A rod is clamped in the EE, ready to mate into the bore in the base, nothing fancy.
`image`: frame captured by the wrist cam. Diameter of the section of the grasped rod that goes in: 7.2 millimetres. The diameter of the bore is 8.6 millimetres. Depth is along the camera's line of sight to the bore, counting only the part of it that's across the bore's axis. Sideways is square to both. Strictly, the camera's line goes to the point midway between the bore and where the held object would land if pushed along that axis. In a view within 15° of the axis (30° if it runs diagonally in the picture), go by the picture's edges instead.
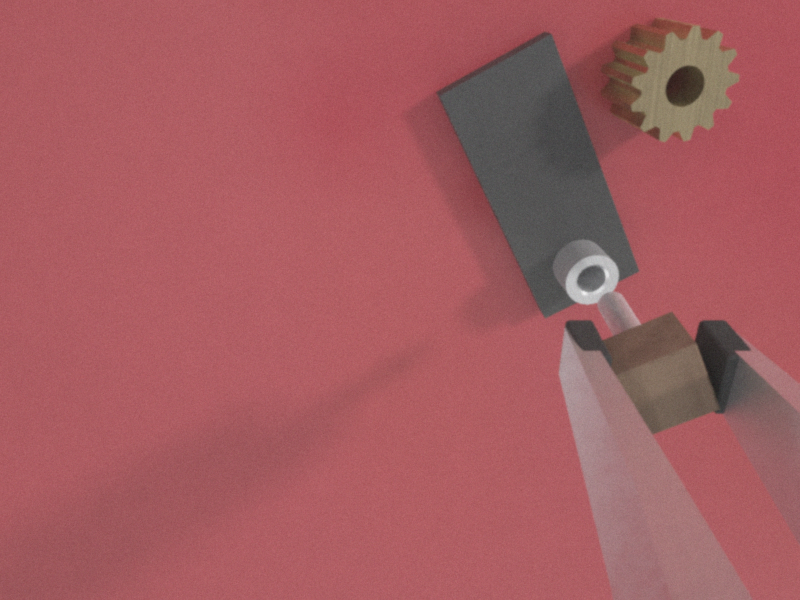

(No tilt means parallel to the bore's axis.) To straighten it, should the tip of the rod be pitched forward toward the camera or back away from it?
The tip should be pitched forward toward the camera.
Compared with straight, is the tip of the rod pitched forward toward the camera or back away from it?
The tip is pitched back away from the camera.
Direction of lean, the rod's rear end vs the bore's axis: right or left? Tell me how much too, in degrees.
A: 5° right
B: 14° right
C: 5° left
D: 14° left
C
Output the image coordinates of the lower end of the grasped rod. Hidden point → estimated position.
(610, 302)
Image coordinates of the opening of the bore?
(592, 280)
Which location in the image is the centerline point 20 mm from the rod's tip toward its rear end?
(633, 340)
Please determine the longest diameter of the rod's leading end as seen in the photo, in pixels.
24
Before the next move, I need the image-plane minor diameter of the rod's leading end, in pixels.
19
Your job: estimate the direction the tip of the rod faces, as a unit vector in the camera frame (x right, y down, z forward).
[0.00, -0.46, 0.89]
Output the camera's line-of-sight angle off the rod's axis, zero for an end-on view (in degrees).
32
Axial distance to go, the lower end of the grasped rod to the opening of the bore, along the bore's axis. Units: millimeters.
13.4 mm
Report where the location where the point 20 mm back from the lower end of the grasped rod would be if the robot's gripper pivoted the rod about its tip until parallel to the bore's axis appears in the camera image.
(642, 340)
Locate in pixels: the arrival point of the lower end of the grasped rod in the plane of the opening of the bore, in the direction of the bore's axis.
(592, 281)
